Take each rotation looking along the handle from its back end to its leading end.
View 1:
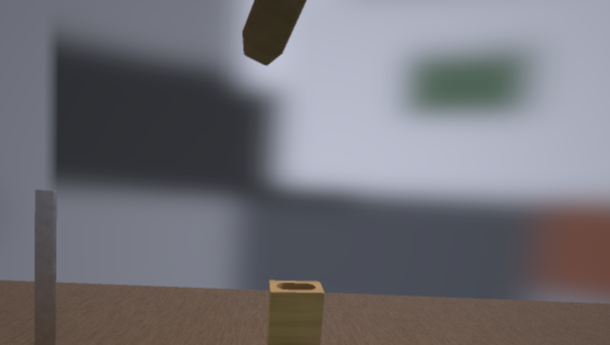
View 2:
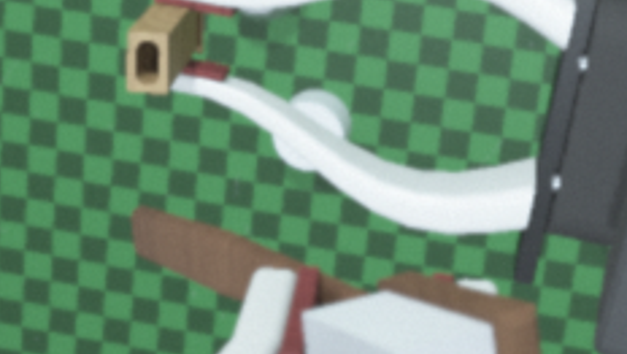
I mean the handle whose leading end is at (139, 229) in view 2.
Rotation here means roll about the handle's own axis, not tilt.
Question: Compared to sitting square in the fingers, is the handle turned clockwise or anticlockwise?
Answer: anticlockwise

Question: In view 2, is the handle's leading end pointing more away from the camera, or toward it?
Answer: away
